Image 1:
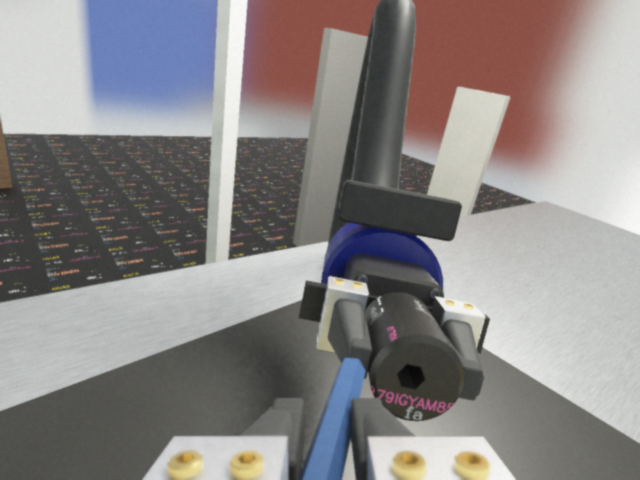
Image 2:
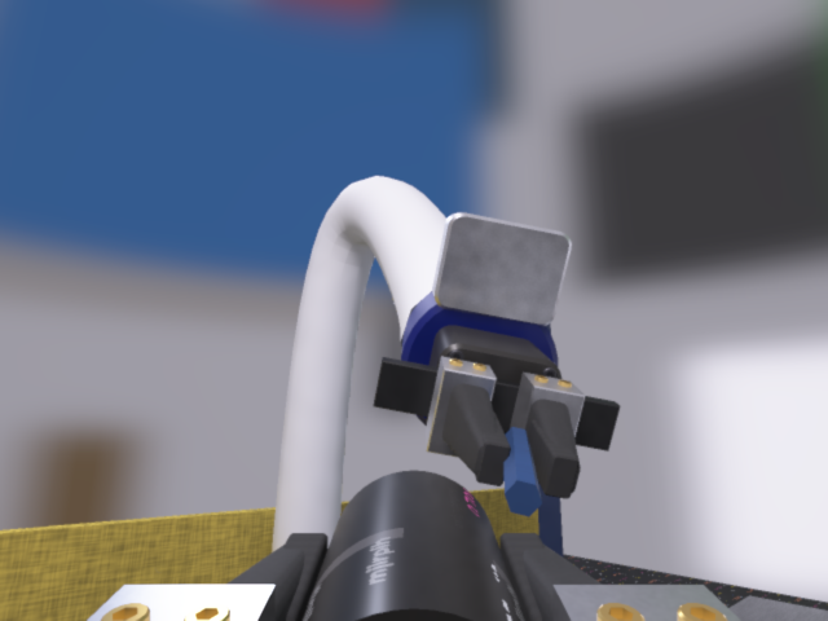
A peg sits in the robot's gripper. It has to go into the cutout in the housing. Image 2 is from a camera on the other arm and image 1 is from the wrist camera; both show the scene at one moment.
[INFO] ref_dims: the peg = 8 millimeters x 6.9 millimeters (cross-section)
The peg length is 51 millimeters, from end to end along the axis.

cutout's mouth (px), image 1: (411, 376)
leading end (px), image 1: (351, 369)
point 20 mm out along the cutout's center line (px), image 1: (424, 414)
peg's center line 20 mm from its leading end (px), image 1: (341, 406)
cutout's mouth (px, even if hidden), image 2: (426, 541)
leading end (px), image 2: (523, 498)
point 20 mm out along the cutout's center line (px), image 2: (424, 502)
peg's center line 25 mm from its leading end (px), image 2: (519, 464)
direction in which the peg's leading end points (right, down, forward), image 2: [-0.17, 0.00, -0.99]
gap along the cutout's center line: 11 mm
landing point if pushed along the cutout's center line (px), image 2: (535, 519)
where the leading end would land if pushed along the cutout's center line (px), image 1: (350, 352)
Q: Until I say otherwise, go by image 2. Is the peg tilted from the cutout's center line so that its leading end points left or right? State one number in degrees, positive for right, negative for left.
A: -9
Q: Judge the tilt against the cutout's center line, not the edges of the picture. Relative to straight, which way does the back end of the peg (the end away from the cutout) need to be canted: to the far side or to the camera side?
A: Camera side
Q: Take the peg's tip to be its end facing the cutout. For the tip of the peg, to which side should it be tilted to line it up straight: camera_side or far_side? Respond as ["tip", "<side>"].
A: ["tip", "far_side"]
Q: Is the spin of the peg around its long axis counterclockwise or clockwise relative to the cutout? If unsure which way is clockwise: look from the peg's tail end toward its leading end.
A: counterclockwise
